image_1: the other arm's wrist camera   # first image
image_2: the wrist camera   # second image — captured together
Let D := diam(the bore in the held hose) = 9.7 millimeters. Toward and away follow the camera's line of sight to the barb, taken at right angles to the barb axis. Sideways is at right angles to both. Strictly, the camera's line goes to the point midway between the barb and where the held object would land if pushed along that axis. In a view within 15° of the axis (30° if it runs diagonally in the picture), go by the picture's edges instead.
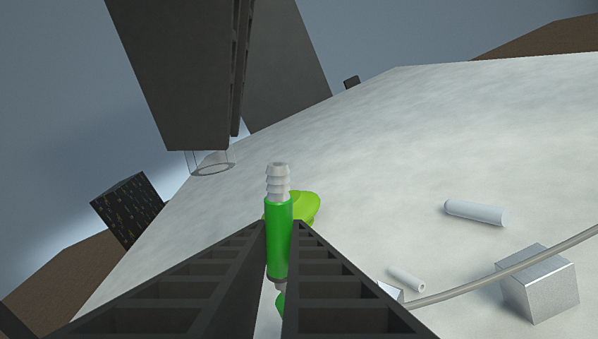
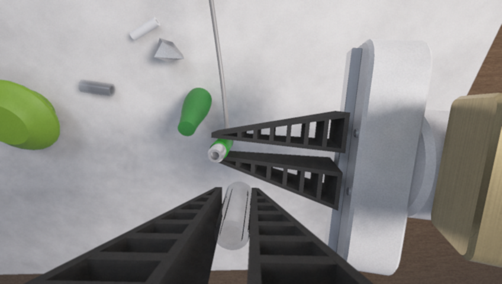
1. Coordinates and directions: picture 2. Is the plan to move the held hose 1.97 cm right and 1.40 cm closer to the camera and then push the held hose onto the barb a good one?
Not yet. That move goes the wrong way. Swing the held hose's back end 9.3° closer to the camera, pivoting on its leading end. Move the held hose 1.97 cm left and 1.40 cm closer to the camera. Then push it straight on.
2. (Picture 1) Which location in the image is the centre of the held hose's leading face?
[213, 168]
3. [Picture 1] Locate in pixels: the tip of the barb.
[277, 164]
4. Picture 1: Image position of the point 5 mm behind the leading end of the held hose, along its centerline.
[210, 153]
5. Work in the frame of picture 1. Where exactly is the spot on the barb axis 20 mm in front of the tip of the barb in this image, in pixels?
[276, 109]
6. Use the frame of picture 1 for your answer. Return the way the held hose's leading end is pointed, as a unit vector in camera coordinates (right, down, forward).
[0.16, 0.95, 0.25]
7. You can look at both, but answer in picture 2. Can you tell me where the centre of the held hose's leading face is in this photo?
[239, 193]
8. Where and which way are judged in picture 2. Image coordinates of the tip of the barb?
[214, 155]
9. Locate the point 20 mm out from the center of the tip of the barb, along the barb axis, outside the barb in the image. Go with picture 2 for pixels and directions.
[207, 165]
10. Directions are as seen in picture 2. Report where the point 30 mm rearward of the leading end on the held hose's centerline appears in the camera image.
[232, 230]
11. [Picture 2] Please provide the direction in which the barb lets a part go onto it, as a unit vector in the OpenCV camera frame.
[0.01, -0.14, 0.99]
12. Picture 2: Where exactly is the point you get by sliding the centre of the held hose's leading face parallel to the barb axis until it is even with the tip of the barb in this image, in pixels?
[239, 191]
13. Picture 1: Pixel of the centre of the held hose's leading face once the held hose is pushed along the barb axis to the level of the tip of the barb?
[214, 177]
